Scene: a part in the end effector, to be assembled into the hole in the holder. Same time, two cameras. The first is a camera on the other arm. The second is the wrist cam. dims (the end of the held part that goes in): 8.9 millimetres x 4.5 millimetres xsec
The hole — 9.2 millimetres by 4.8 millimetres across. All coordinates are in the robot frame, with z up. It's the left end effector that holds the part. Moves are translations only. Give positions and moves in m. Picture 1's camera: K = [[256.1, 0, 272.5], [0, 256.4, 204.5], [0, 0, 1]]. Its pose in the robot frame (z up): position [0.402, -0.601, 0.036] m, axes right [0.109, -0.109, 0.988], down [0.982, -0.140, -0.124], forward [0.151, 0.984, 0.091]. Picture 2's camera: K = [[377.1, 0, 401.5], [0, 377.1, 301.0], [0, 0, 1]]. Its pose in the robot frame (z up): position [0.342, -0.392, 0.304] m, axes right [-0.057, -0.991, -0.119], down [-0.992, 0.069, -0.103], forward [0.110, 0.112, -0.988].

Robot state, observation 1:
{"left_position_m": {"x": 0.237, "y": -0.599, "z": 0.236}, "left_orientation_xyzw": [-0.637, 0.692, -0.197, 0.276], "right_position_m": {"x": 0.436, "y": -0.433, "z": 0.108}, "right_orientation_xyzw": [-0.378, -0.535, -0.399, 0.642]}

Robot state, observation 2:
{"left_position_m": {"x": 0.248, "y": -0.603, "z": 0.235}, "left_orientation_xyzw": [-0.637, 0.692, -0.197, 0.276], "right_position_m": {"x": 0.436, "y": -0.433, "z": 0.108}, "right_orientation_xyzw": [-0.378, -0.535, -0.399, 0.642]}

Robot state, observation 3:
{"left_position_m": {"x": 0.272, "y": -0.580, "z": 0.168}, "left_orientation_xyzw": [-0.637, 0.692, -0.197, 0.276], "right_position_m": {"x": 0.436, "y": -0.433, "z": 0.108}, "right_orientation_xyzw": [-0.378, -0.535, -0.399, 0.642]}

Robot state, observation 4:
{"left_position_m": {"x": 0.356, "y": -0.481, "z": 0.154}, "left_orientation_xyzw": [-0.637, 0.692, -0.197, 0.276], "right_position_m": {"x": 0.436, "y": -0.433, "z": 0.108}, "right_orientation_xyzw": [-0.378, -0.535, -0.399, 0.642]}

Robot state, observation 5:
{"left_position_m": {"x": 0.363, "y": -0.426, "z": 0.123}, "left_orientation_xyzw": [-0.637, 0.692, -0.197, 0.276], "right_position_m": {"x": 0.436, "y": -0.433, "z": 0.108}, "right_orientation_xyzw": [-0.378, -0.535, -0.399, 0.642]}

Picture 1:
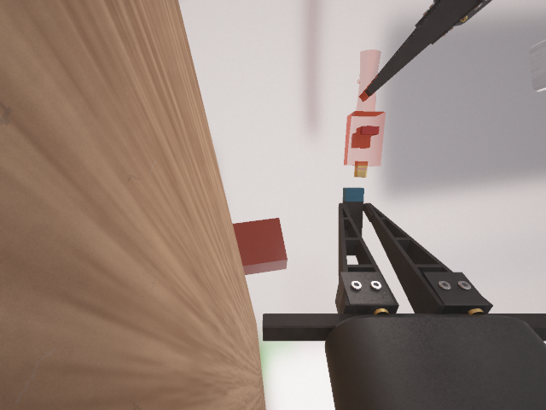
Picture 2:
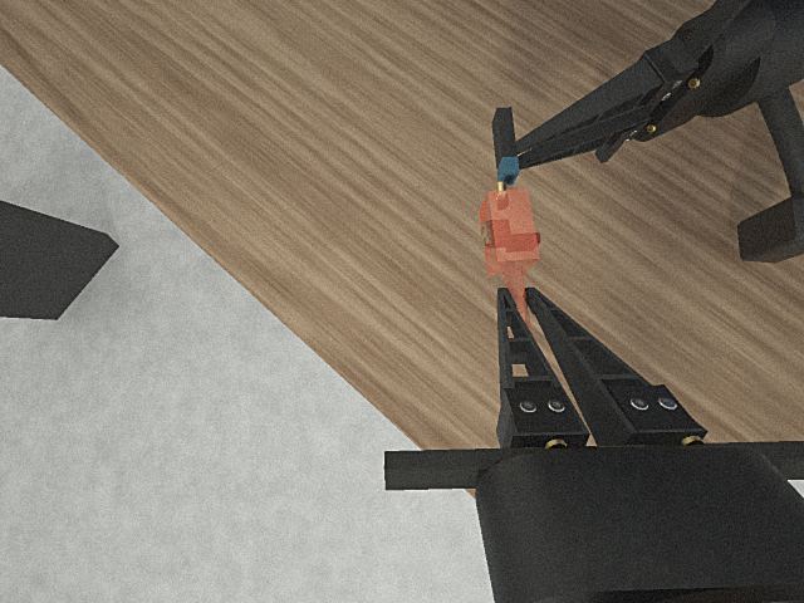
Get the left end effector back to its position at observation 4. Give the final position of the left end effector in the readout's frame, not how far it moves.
{"x": 0.356, "y": -0.481, "z": 0.154}
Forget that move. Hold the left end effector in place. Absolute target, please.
{"x": 0.363, "y": -0.426, "z": 0.123}
